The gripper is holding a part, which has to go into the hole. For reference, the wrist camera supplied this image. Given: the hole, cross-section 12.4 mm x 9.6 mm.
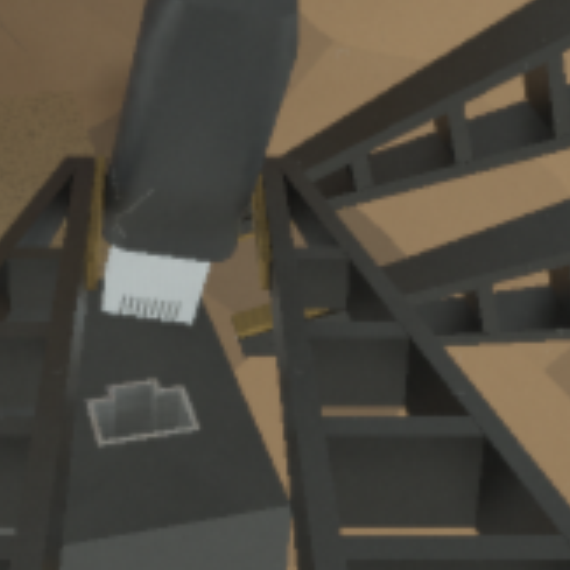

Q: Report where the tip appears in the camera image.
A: [147, 297]

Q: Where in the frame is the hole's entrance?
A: [142, 415]

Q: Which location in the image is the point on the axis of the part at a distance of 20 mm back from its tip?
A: [175, 193]

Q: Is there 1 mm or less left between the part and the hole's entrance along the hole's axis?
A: No

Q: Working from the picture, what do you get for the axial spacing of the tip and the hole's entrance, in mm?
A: 19.3

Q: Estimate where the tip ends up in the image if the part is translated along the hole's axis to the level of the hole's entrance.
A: [145, 416]

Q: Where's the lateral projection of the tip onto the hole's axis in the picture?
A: [144, 296]

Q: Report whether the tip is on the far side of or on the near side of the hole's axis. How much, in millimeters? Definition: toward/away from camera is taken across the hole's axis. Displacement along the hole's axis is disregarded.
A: 0.3 mm to the near side

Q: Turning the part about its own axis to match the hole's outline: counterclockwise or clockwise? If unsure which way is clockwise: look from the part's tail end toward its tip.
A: Counterclockwise

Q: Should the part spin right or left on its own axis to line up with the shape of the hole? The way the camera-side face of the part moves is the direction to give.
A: Right

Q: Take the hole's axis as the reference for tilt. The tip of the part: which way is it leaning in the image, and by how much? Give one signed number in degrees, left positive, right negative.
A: 8.9°

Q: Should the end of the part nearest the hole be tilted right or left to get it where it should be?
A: right

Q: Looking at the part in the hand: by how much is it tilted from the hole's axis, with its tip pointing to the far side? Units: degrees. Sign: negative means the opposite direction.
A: 15.5

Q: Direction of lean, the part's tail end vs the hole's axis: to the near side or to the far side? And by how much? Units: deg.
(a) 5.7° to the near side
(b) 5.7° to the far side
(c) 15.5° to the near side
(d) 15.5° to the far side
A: c

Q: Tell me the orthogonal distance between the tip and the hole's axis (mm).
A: 0.5
